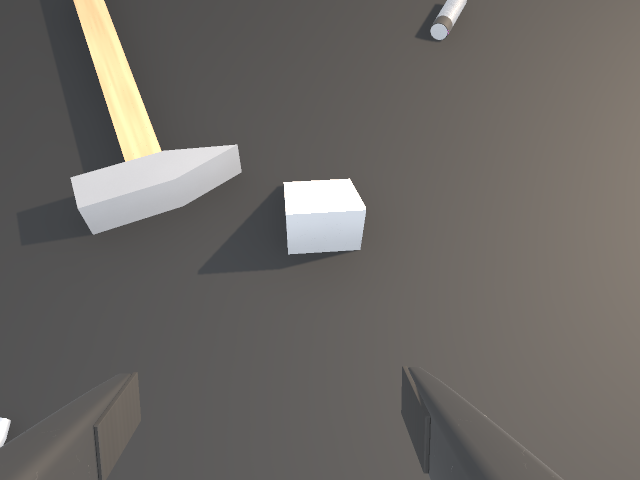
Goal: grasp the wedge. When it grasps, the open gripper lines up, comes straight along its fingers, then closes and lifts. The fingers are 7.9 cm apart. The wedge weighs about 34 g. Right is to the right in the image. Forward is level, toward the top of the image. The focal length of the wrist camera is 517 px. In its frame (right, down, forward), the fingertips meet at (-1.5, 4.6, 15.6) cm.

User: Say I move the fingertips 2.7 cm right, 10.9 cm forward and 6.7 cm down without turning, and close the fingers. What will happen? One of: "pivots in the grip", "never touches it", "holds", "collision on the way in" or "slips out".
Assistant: holds

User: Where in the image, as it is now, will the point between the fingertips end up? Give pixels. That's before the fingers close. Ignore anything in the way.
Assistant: (341, 232)

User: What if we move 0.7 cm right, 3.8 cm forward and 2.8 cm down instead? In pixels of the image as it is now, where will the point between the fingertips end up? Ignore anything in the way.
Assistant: (299, 320)

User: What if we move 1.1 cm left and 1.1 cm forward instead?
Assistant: (238, 359)
